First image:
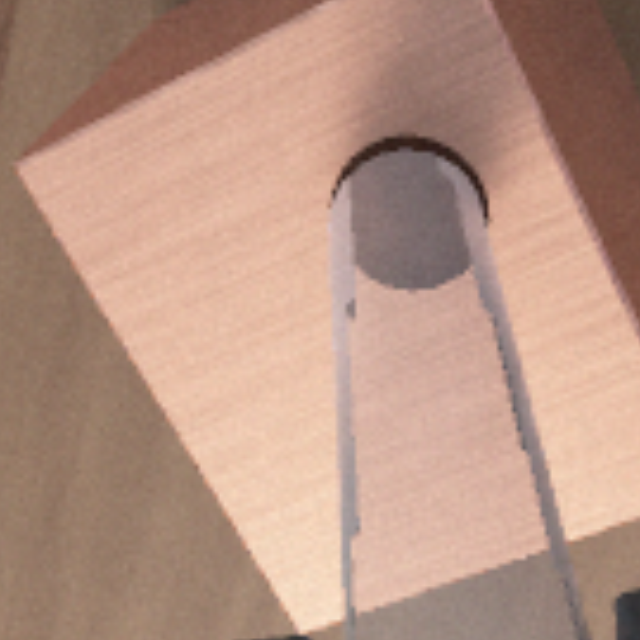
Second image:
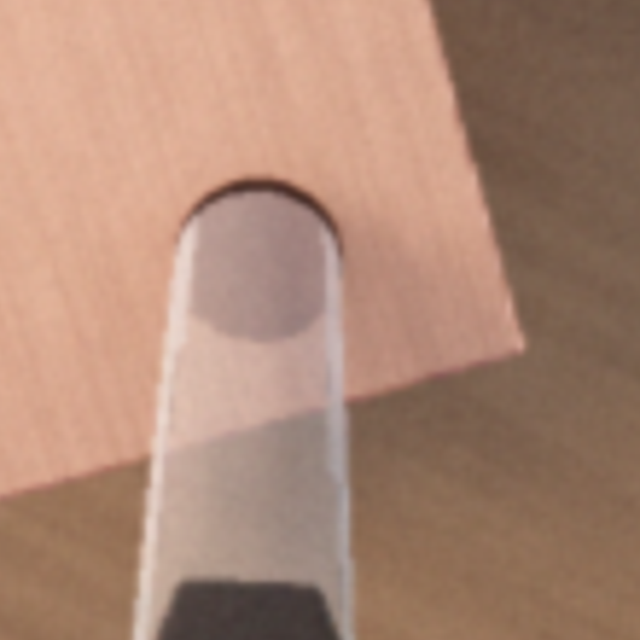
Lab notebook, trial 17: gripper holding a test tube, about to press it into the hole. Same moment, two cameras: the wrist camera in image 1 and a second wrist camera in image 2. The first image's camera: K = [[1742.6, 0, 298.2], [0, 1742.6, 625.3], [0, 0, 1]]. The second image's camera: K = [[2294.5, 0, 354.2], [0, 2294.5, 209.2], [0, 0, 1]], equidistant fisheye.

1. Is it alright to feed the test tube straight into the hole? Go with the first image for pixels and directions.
No. Swing the test tube's rear end 11° left and 5° away from the camera, pivoting on its tip. Then guide it straight in.
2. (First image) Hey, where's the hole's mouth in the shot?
(409, 215)
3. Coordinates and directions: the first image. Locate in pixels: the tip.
(405, 222)
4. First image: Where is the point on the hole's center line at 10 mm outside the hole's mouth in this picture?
(392, 255)
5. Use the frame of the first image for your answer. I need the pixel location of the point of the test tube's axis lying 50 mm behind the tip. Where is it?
(441, 471)
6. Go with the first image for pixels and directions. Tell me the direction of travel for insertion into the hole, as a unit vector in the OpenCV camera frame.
[0.20, -0.55, 0.81]
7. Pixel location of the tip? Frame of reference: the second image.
(257, 262)
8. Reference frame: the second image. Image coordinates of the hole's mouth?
(258, 260)
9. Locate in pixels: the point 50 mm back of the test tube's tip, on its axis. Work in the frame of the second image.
(246, 567)
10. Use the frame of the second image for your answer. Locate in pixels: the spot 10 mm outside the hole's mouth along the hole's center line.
(259, 288)
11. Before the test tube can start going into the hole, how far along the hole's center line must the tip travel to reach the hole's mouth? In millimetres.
1.5 mm
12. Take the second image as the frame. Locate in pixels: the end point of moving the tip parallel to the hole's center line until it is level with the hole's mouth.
(257, 258)
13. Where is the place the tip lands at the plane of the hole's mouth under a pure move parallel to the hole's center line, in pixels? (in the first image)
(407, 217)
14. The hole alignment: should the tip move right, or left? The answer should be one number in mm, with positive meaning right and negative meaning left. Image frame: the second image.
0.2
